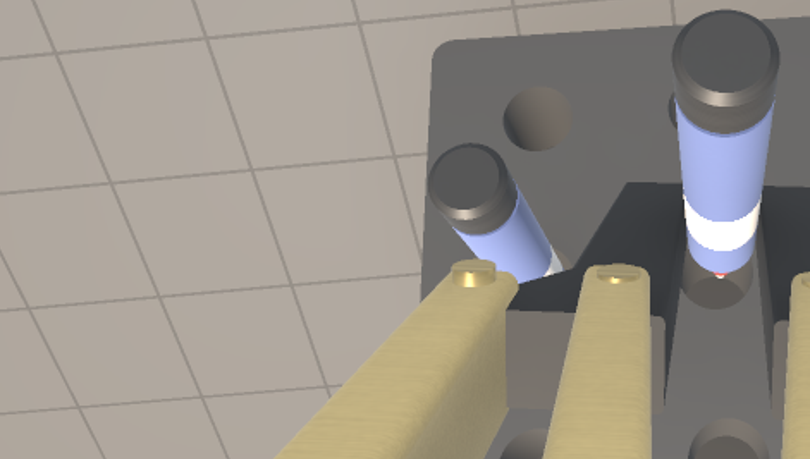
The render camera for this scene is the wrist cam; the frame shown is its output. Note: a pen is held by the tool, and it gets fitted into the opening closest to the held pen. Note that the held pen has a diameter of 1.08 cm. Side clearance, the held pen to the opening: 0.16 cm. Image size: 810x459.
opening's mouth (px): (715, 271)
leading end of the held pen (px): (720, 275)
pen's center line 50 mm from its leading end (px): (722, 187)
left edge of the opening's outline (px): (677, 272)
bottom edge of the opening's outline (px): (716, 309)
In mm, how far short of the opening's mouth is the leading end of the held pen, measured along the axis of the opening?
Unclear from nearly end-on: roughly 0 to 18 mm. A look from the side would help.
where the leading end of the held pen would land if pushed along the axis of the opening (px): (720, 278)
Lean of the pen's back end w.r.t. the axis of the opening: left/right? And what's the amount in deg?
0 deg
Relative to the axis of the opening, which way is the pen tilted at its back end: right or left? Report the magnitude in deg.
0 deg
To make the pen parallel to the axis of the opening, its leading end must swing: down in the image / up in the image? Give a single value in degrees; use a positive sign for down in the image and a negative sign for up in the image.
0
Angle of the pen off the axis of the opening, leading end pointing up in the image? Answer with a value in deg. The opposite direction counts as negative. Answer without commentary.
0
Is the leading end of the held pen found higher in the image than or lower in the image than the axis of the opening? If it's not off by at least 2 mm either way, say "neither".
neither
